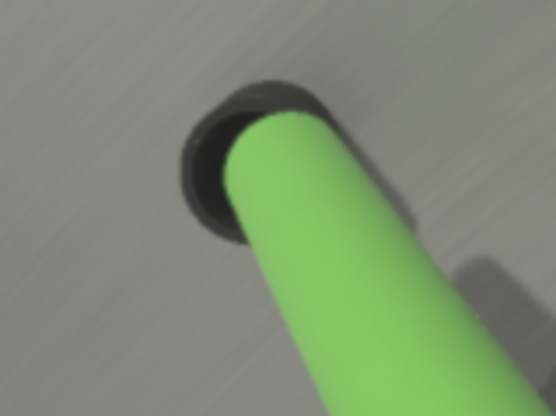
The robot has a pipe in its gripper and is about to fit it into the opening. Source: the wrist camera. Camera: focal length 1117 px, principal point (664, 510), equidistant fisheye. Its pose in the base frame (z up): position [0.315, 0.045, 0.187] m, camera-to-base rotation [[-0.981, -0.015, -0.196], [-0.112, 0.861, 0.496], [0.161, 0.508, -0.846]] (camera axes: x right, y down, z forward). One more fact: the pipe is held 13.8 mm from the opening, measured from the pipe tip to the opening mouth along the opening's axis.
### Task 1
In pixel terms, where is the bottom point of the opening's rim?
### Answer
(260, 232)
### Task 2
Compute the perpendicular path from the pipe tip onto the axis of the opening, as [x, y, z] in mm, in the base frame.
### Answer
[6.8, 3.6, 0.0]
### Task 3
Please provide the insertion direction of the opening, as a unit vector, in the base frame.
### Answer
[0.00, 0.00, -1.00]
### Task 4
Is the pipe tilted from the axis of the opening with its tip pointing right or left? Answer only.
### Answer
left
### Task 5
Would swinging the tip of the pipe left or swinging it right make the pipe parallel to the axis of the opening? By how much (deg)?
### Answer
19° right
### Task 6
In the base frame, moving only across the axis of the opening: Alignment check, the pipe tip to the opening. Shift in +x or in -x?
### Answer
+x
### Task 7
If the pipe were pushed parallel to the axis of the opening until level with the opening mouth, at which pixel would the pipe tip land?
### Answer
(301, 148)
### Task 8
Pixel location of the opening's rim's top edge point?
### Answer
(245, 111)
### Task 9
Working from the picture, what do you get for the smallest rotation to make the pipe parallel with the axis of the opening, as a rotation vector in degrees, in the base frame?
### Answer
[7, 20, 0]
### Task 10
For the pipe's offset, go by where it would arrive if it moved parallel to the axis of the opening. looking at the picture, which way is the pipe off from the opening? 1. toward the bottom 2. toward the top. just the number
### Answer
2
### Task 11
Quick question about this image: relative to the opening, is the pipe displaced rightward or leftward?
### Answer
It's displaced rightward.
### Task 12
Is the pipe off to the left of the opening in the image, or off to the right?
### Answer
It's off to the right.
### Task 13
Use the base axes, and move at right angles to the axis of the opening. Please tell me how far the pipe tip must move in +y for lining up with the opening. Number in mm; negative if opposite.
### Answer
3.6
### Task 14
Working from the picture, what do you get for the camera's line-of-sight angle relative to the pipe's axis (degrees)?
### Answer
23
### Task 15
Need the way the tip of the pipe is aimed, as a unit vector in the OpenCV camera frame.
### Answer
[-0.48, -0.58, 0.66]
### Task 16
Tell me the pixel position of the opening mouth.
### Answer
(252, 173)
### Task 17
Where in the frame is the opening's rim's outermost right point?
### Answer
(313, 166)
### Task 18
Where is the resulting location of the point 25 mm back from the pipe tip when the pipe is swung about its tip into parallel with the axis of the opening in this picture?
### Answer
(249, 226)
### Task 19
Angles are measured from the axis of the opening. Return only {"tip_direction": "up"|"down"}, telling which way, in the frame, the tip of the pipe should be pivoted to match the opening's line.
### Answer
{"tip_direction": "down"}
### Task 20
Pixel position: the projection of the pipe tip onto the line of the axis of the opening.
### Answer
(232, 198)
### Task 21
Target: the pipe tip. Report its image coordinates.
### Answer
(285, 171)
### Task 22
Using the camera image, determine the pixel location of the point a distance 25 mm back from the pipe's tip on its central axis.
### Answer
(332, 249)
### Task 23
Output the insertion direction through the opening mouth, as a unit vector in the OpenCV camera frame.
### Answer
[-0.16, -0.51, 0.85]
